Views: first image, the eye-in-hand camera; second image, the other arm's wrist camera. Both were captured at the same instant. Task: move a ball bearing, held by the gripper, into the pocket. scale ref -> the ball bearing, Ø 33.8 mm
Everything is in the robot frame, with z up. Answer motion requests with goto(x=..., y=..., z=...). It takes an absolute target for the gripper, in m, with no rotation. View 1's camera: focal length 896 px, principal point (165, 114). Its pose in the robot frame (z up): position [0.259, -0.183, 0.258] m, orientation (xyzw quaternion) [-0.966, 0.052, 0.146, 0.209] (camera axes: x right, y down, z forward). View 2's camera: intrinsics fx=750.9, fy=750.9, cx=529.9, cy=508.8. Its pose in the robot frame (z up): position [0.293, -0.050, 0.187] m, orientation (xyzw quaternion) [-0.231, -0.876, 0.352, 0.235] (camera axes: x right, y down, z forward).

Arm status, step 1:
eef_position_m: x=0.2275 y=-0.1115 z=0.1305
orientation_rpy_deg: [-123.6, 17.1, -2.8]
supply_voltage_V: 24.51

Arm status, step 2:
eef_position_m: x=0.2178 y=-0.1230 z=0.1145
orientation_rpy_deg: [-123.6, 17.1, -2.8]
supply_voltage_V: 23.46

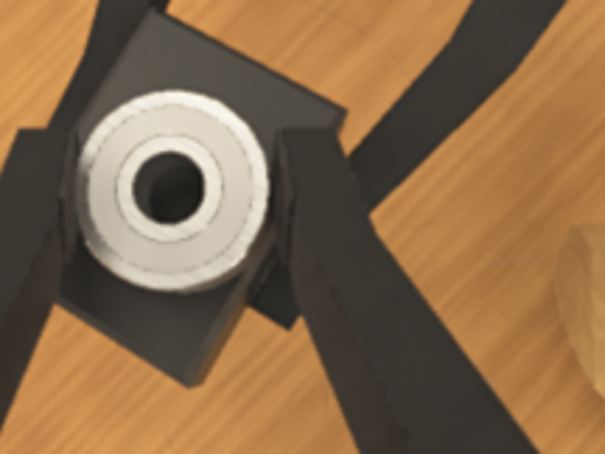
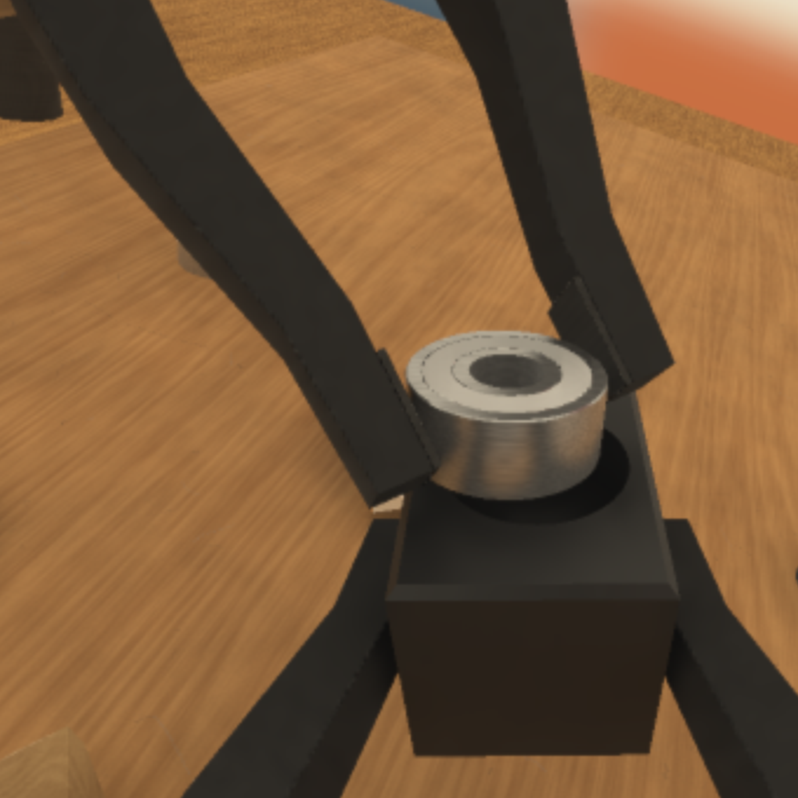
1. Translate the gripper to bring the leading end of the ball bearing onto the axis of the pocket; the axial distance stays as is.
goto(x=0.2133, y=-0.1200, z=0.1159)

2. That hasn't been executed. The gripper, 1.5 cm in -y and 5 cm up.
goto(x=0.2178, y=-0.1380, z=0.1645)
